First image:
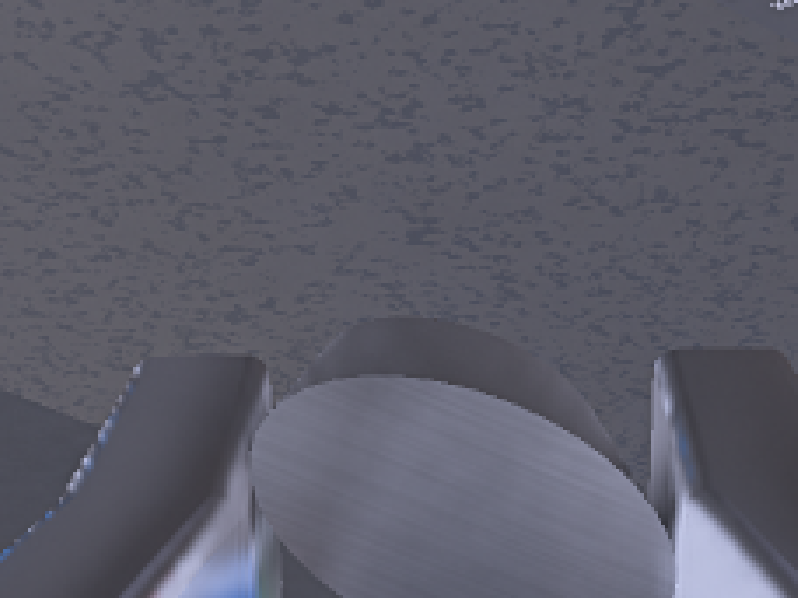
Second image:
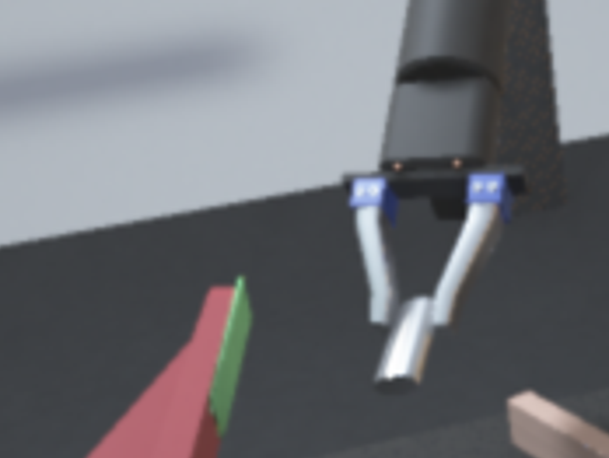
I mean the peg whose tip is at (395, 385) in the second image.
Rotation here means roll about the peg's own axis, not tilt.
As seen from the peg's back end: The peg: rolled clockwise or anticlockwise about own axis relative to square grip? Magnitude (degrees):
Clockwise, 23 degrees

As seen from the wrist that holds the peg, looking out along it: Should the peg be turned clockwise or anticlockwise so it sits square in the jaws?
Anticlockwise

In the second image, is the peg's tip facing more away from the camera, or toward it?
Toward

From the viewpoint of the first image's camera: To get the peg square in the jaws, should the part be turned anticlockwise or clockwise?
Anticlockwise

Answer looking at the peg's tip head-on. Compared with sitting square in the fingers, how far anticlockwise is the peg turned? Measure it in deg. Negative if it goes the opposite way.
23
